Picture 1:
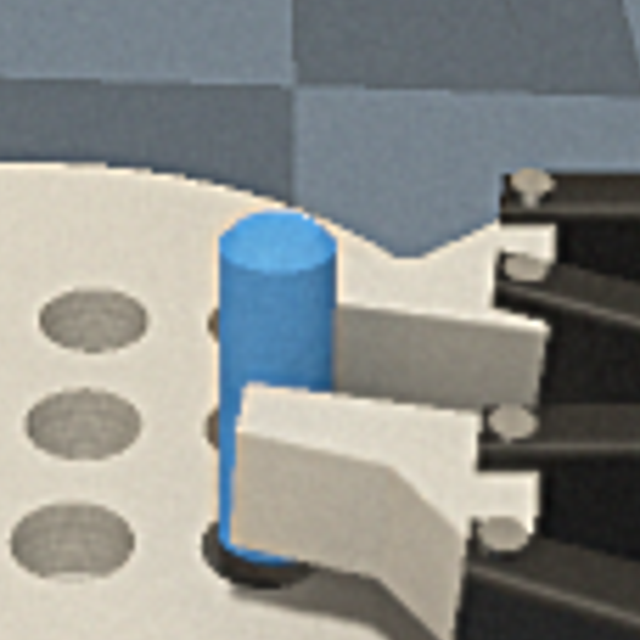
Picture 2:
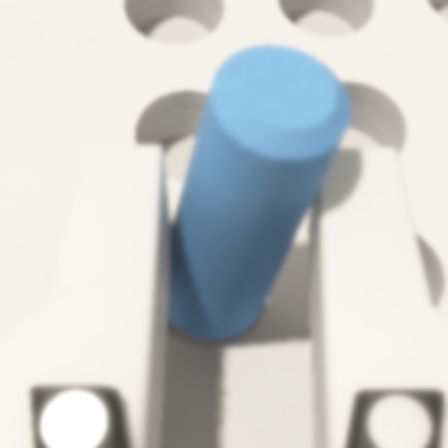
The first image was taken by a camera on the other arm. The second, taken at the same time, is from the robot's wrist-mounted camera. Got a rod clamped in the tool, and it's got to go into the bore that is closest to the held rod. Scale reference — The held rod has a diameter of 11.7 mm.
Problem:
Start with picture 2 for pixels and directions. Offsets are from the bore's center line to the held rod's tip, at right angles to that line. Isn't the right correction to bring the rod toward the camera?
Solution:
No
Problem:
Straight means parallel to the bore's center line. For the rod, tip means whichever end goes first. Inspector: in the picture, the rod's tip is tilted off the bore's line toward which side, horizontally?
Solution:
Left
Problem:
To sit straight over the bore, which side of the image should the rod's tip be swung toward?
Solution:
Right
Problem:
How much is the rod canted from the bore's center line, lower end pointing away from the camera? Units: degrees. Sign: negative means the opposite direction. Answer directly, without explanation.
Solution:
-3
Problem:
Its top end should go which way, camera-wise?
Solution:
Toward the camera.
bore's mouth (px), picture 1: (263, 547)
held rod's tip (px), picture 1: (273, 543)
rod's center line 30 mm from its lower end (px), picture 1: (276, 294)
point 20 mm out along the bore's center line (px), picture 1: (270, 398)
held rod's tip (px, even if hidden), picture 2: (208, 295)
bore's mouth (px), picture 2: (207, 289)
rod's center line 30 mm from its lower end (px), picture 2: (266, 138)
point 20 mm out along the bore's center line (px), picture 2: (219, 198)
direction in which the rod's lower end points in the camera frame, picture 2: [-0.20, 0.58, 0.79]
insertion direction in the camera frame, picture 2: [-0.09, 0.56, 0.83]
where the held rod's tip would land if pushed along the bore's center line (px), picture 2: (208, 298)
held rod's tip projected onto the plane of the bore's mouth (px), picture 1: (273, 548)
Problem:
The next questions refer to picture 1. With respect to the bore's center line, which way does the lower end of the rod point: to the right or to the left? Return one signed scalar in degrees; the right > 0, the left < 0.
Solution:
2
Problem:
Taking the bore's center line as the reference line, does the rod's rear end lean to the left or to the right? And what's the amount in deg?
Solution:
left, 2°
